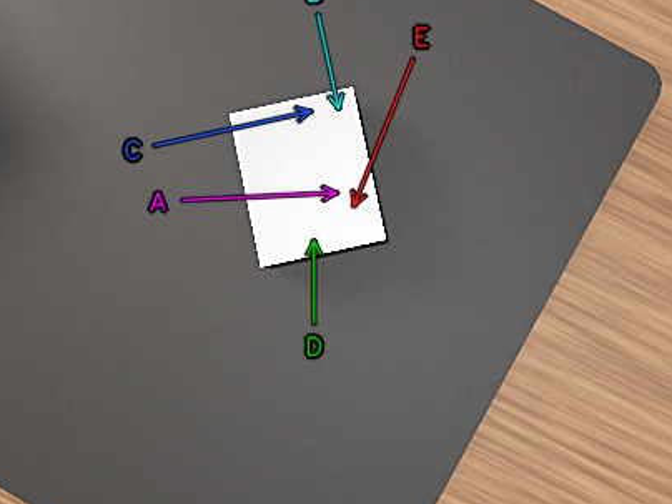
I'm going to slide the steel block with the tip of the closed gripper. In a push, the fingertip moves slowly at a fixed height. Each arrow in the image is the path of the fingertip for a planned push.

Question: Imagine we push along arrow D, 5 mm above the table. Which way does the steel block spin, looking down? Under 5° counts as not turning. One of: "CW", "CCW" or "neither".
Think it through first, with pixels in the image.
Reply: The push goes from (313, 323) to (314, 241).
In the image, it goes mostly up.
The center of mass is at (312, 180).
The push's line passes through the center of mass.
Pushing up, through the center of mass, slides it with almost no turn.
Answer: neither
